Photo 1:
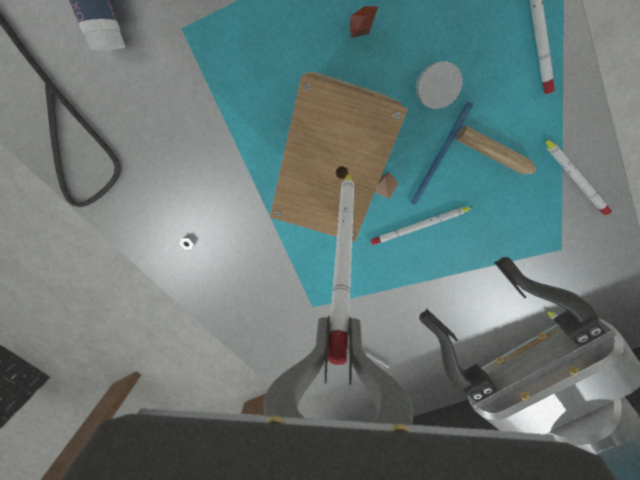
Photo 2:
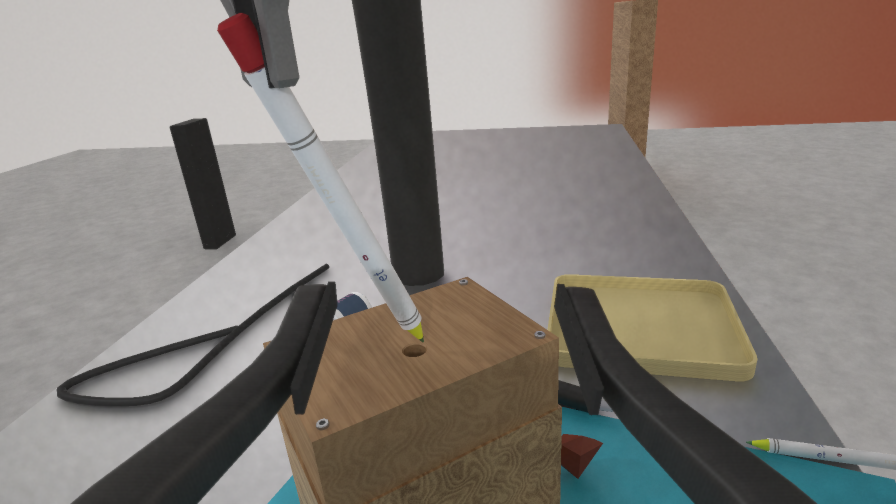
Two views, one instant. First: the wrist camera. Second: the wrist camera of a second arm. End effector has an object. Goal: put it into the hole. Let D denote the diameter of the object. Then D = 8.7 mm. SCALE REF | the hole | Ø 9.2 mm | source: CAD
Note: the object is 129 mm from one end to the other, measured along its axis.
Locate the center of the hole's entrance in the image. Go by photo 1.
(342,172)
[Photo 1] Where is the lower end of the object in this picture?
(348,173)
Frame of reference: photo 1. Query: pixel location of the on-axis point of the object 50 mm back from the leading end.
(345,226)
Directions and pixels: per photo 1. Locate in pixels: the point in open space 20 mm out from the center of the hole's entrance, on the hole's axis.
(341,181)
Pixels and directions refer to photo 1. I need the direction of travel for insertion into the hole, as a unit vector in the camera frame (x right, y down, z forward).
[0.07, -0.48, 0.87]
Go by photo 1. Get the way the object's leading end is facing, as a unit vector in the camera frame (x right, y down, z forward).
[0.10, -0.77, 0.63]
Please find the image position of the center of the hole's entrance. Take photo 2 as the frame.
(414,349)
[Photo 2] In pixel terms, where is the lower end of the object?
(423,341)
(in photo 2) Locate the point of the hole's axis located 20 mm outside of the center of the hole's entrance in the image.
(409,306)
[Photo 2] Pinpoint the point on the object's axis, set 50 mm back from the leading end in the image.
(367,248)
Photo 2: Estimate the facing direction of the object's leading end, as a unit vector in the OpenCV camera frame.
[0.34, 0.72, 0.60]
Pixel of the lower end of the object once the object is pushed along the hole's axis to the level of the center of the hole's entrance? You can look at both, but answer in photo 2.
(424,352)
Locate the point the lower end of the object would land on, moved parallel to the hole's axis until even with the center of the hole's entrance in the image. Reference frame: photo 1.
(348,171)
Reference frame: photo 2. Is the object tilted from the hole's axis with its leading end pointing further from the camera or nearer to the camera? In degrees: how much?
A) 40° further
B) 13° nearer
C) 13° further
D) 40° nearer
C
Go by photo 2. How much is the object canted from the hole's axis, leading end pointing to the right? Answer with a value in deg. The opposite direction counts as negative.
18
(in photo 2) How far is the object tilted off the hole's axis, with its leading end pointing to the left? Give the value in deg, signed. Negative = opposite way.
-18
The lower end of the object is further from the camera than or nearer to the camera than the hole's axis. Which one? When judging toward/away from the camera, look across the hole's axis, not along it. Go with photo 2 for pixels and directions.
nearer
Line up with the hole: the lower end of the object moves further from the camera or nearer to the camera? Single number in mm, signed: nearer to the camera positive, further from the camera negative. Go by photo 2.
-2.8
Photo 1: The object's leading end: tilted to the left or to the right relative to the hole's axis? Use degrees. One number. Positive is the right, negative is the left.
3
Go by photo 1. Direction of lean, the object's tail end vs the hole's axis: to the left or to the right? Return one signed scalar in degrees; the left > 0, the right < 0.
3
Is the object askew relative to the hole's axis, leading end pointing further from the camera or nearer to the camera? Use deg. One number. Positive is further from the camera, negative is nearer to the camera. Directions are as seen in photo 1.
-22
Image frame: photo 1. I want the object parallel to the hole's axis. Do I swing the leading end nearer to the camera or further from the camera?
further
